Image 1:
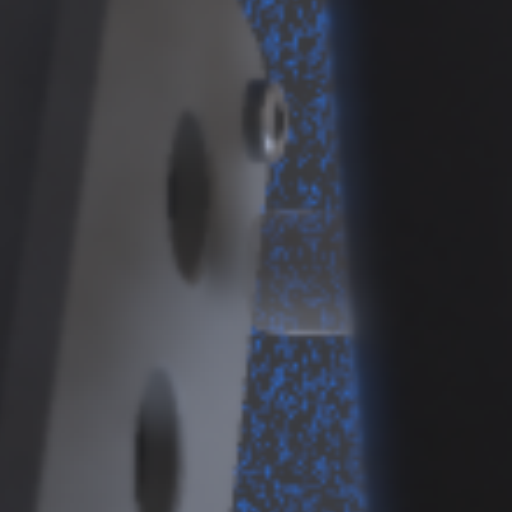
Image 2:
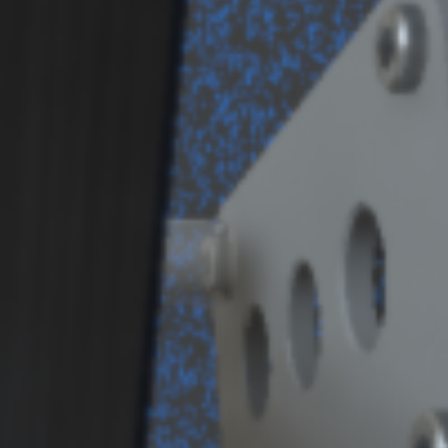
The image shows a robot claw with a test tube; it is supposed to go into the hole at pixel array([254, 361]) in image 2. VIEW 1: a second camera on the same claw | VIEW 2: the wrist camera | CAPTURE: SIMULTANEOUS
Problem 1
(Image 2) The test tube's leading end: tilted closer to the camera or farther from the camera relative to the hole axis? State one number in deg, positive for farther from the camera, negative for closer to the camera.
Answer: +1.5
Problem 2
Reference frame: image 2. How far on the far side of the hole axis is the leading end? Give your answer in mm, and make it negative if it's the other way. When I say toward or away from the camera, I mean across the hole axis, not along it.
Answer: +0.5
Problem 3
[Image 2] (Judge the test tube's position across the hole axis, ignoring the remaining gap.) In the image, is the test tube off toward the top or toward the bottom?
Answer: Top
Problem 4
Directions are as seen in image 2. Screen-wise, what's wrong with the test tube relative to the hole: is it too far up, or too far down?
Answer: It's too far up on the screen.
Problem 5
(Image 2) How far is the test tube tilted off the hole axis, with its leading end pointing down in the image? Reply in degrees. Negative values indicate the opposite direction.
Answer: -1.3
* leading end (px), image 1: (259, 271)
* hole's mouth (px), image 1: (192, 195)
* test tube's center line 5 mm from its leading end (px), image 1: (336, 273)
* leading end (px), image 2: (227, 262)
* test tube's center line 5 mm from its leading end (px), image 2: (174, 263)
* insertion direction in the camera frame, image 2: [1.00, -0.01, 0.08]
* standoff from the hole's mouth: 2.3 mm
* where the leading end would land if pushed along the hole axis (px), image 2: (251, 261)
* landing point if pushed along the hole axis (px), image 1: (224, 270)
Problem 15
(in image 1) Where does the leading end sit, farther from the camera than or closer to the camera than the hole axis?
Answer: farther
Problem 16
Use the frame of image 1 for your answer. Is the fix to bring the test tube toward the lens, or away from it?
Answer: Toward the lens, 7.9 mm.
